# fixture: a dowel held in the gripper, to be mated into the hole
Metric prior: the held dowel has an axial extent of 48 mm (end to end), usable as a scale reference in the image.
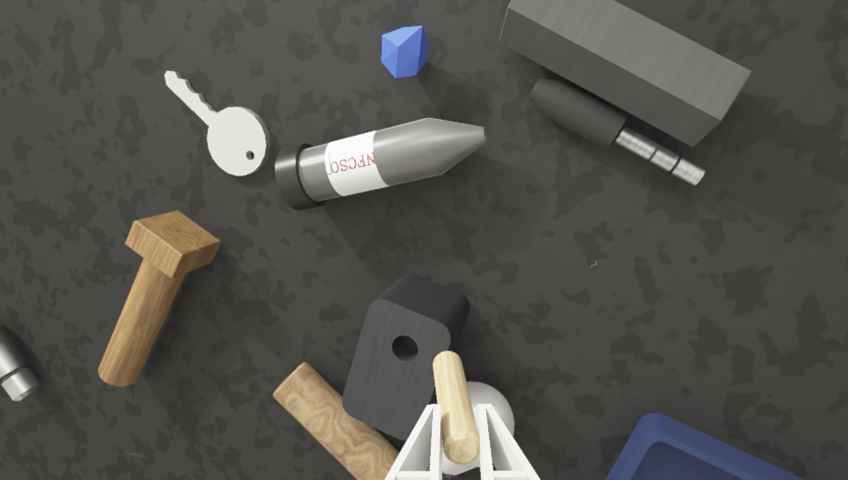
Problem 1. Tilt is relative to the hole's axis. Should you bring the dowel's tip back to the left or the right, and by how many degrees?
The right, 19°
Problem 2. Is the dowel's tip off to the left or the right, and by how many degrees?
The left, 19°
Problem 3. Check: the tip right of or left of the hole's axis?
Right
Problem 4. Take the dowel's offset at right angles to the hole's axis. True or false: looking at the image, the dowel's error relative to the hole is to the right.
True
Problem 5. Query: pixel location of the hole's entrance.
(404, 348)
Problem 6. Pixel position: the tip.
(447, 362)
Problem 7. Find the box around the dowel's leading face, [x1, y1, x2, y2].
[437, 353, 457, 372]
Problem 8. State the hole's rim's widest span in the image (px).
28 px
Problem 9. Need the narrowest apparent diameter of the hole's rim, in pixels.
24 px
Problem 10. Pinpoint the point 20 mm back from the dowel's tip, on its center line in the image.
(452, 393)
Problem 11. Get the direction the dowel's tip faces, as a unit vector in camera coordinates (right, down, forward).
[-0.03, -0.22, 0.98]
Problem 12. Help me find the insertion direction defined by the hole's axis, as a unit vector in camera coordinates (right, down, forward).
[0.29, -0.22, 0.93]
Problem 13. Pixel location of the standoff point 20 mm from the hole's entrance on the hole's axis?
(384, 374)
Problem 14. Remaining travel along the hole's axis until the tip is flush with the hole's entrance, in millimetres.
8.5 mm
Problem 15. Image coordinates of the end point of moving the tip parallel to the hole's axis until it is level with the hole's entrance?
(453, 351)
